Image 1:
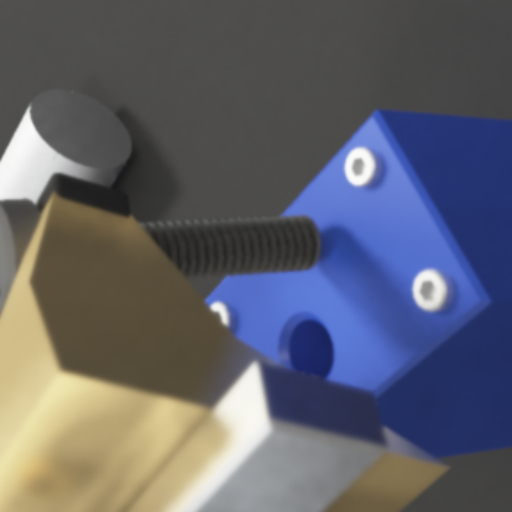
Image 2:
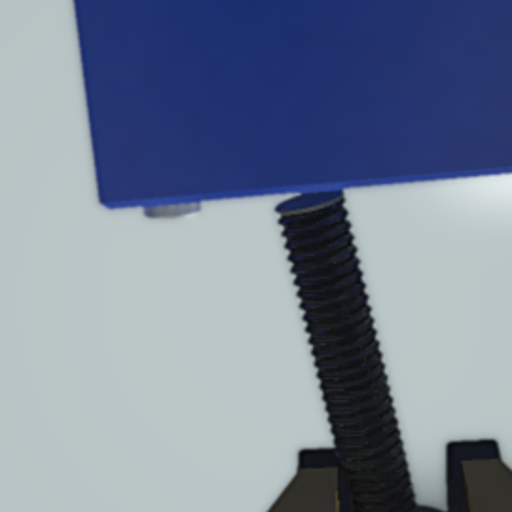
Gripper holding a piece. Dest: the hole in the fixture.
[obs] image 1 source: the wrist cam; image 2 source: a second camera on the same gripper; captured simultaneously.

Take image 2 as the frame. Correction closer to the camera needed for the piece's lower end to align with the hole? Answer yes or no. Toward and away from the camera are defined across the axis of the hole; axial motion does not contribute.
yes
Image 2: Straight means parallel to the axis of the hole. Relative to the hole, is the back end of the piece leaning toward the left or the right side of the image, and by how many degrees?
Toward the right side, 9 degrees
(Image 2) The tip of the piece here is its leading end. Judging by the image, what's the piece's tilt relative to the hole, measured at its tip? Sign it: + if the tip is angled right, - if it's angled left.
-9°
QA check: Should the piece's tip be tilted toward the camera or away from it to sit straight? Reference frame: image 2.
The tip should be tilted 4° away from the camera.
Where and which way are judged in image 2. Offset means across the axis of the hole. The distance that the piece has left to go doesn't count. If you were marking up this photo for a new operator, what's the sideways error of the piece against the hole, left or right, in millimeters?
Left, 12.9 mm
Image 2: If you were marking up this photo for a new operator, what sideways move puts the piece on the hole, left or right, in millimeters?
Right, 12.9 mm
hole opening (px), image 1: (305, 352)
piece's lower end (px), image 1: (306, 242)
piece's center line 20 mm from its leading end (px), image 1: (177, 250)
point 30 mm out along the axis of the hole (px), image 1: (131, 364)
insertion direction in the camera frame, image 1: [0.84, -0.01, 0.54]
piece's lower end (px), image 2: (308, 198)
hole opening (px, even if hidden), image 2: (437, 167)
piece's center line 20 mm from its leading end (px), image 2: (351, 372)
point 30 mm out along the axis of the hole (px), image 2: (453, 466)
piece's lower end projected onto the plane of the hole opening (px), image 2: (306, 168)
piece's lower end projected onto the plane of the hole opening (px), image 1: (322, 242)
